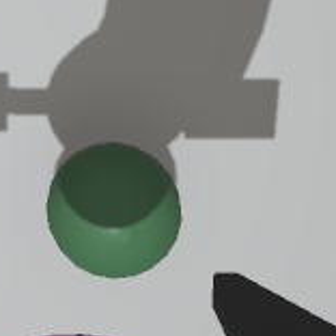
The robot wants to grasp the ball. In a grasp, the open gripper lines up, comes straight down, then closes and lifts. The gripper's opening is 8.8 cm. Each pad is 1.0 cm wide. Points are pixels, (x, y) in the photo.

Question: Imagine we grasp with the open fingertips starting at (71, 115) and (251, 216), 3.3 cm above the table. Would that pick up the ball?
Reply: No
